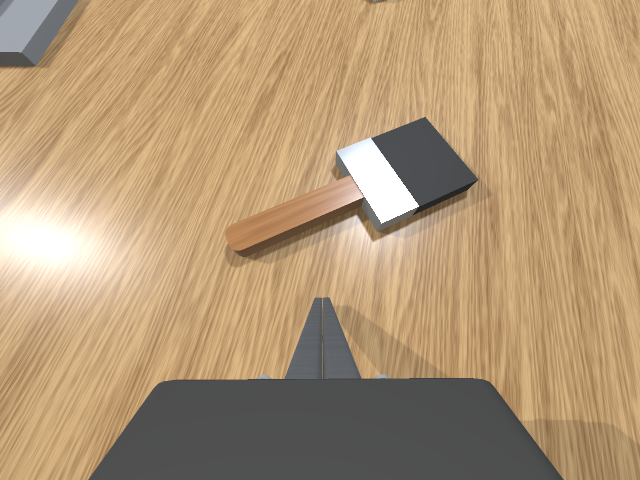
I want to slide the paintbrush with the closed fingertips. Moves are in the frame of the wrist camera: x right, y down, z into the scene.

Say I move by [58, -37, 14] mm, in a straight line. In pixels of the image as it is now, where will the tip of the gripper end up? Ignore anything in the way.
[419, 233]

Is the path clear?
Yes.
